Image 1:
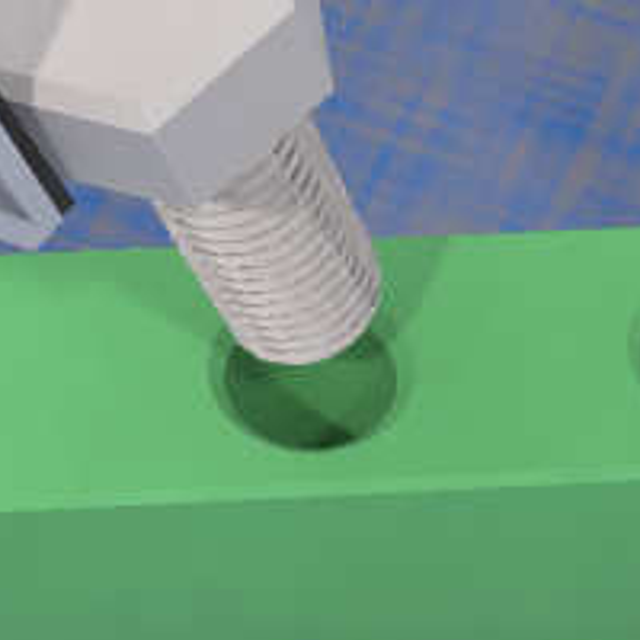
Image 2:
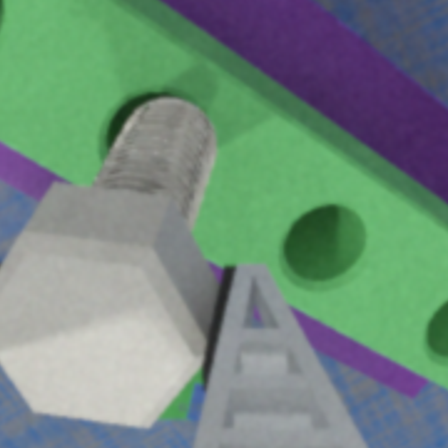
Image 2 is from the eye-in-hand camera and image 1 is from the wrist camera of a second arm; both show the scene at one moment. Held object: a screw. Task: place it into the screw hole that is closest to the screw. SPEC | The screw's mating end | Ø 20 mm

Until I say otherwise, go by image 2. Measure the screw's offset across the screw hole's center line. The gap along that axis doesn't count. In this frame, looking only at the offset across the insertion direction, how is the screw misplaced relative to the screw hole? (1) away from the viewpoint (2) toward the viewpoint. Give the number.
2

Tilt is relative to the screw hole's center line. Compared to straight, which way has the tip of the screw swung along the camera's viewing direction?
Away from the camera

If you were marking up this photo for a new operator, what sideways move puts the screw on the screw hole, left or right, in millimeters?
Left, 3.2 mm

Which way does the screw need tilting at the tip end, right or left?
Left
